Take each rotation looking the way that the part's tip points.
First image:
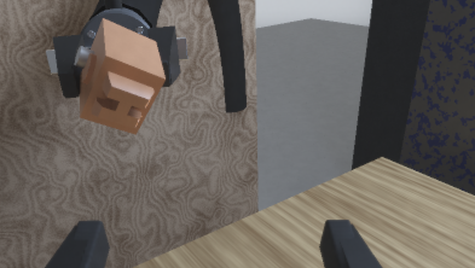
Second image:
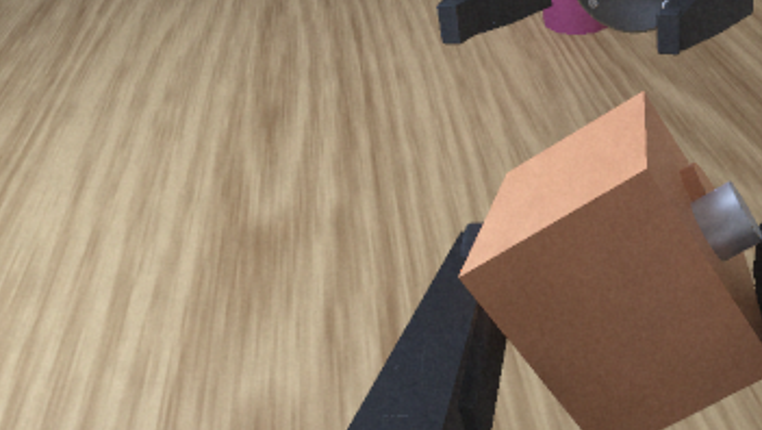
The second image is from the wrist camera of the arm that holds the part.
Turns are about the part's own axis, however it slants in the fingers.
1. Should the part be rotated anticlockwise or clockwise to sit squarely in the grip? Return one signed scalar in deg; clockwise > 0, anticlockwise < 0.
31
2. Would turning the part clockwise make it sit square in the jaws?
Yes
